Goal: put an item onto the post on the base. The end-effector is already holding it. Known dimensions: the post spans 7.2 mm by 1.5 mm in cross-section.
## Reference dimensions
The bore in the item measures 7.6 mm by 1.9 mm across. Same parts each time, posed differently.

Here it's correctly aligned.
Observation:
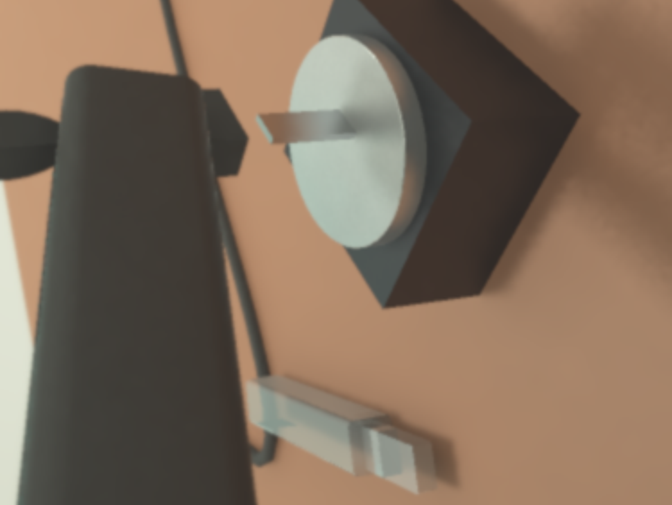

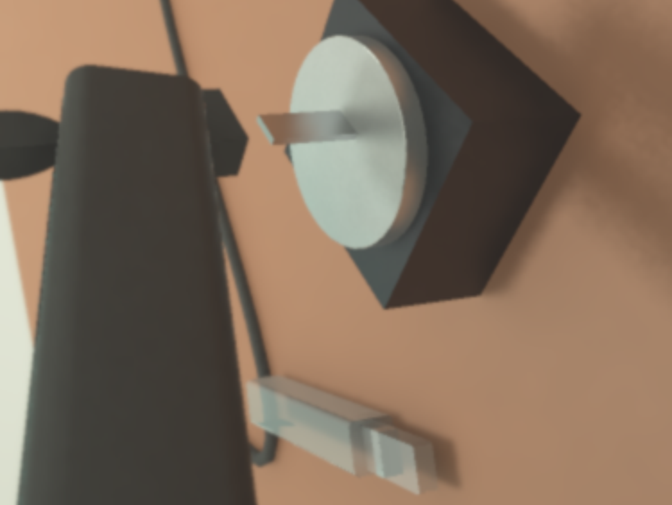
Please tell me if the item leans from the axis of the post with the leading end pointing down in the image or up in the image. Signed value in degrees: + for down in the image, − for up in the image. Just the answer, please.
0.1
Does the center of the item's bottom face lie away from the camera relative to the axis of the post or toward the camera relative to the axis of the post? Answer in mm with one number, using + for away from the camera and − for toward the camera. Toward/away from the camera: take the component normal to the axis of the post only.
0.0
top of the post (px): [264, 129]

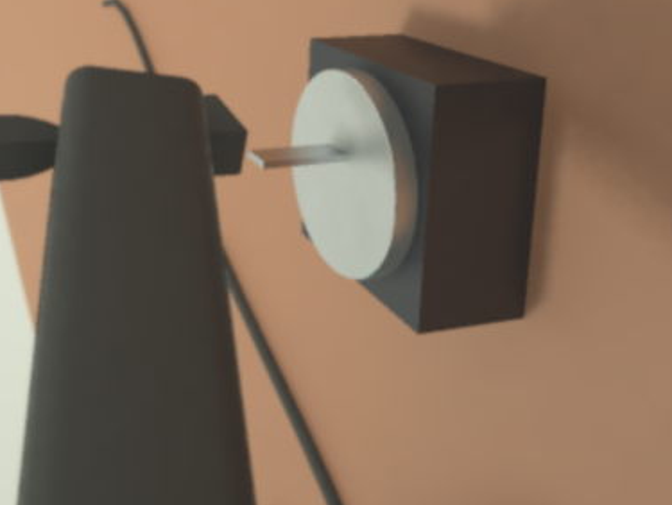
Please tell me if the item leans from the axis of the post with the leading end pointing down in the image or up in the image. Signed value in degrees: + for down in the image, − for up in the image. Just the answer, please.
0.8
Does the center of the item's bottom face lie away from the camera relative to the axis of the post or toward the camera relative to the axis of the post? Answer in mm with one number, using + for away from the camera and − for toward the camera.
-5.8
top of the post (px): [255, 159]

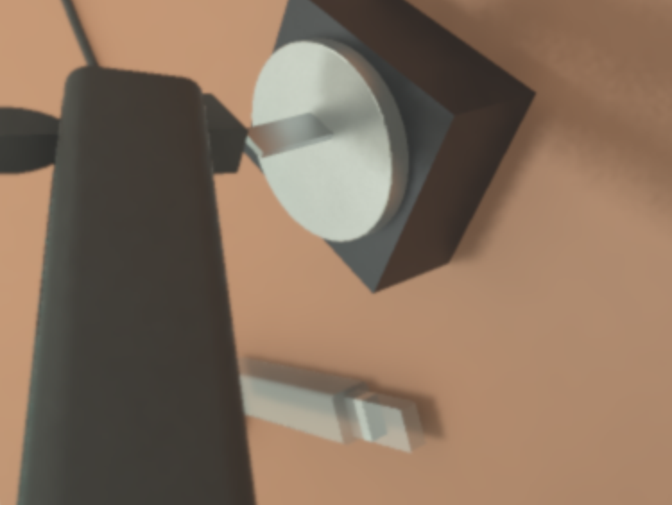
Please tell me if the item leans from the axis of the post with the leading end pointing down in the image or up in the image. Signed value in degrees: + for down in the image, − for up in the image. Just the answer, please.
10.0
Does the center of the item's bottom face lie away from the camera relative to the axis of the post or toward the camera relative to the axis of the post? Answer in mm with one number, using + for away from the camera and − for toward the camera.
-1.7
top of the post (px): [250, 143]

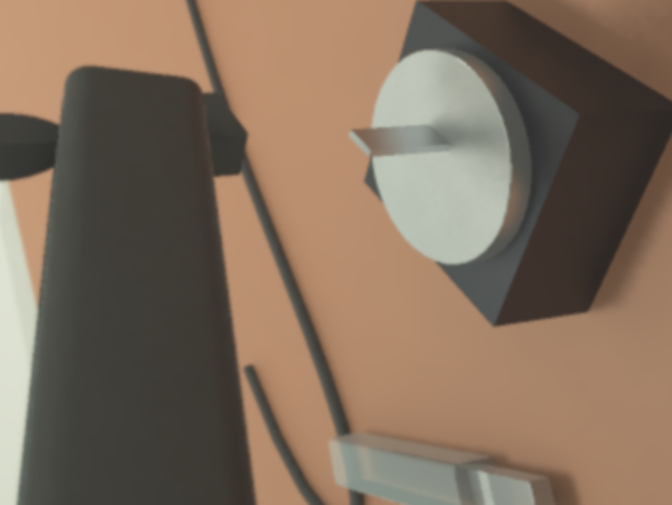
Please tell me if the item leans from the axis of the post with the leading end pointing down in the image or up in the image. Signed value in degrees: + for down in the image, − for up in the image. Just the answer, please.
0.0
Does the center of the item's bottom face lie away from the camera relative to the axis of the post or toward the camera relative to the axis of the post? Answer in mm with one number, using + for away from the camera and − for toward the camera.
5.6
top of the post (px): [359, 143]

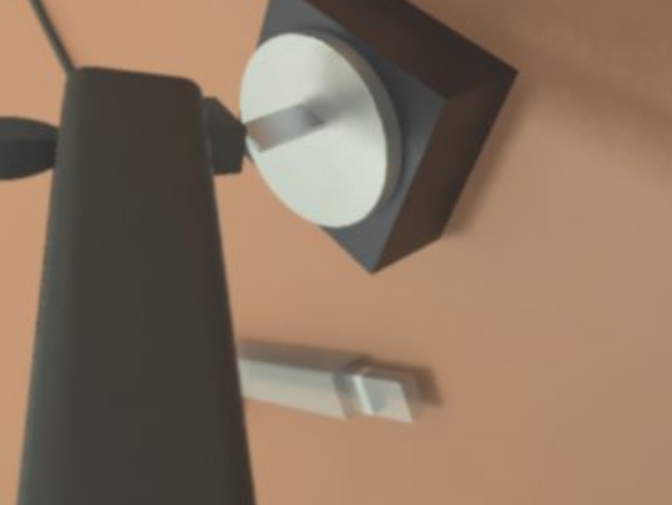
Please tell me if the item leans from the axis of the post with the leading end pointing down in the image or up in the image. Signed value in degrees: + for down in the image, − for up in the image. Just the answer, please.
14.6
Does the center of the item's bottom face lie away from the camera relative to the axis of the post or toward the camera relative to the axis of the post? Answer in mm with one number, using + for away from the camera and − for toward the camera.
-4.9
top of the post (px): [247, 139]

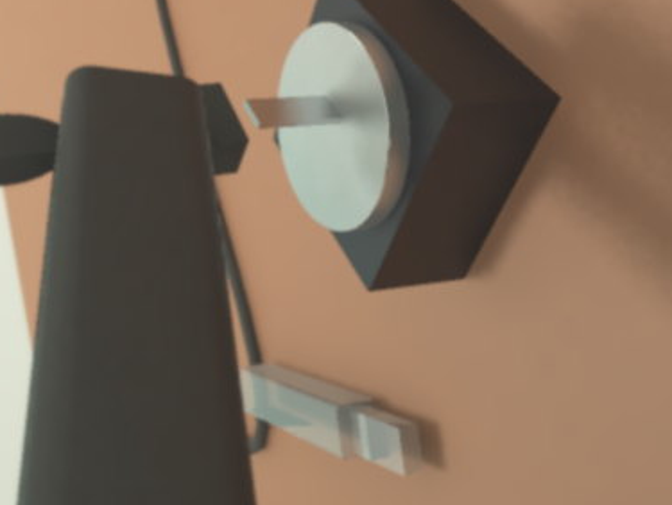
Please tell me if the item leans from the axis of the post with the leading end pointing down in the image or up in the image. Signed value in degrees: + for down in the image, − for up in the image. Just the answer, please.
-2.1
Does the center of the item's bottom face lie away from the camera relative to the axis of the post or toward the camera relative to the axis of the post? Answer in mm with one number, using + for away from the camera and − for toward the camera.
-2.6
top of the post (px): [251, 113]

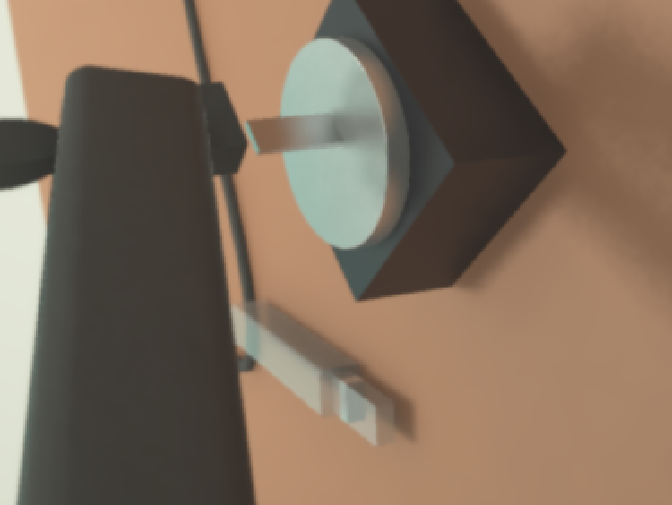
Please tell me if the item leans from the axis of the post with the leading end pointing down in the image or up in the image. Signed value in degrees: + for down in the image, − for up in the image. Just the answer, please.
-1.6
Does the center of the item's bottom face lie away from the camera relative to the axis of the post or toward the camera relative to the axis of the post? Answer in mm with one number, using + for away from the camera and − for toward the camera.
-3.1
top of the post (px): [251, 137]
